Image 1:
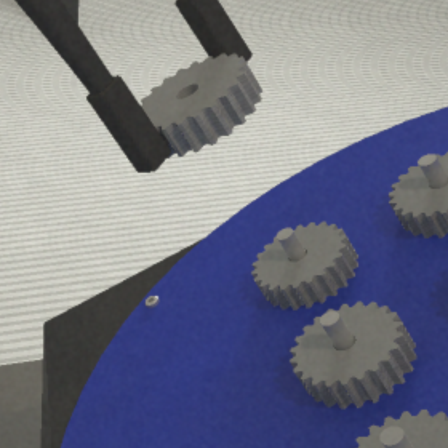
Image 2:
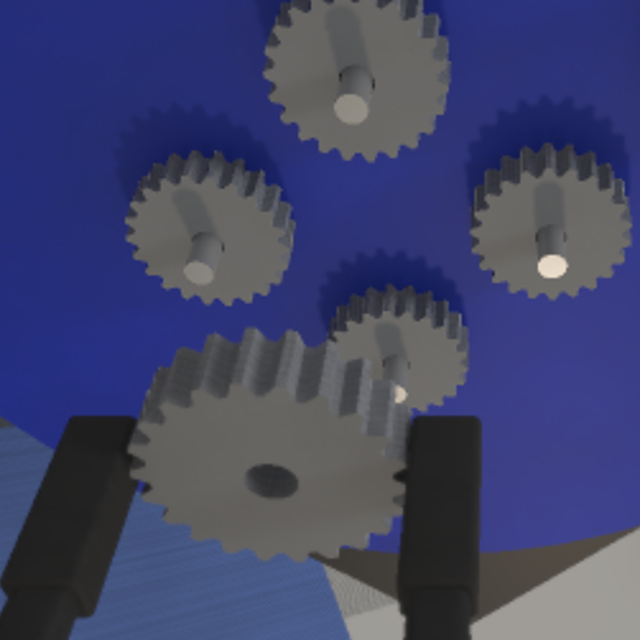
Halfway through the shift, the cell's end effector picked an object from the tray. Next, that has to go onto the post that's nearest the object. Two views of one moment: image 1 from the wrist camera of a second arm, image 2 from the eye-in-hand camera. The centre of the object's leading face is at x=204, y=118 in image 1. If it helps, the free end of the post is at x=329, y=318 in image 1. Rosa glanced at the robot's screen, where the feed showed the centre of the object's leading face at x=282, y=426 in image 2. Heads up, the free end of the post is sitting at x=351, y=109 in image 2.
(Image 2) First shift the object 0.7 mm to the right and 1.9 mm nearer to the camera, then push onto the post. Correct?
Yes. It's already straight, so go ahead.

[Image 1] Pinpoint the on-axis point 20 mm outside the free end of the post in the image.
x=299, y=270

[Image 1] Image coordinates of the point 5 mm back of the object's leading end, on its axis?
x=195, y=104

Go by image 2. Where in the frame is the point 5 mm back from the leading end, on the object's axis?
x=277, y=454

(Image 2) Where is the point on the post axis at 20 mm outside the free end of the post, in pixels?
x=339, y=168

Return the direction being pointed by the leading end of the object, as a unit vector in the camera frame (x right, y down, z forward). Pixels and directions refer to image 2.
[0.00, -0.73, 0.68]

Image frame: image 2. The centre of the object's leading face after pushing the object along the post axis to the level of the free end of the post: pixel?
x=346, y=117

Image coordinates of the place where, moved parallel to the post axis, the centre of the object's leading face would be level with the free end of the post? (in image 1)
x=332, y=321
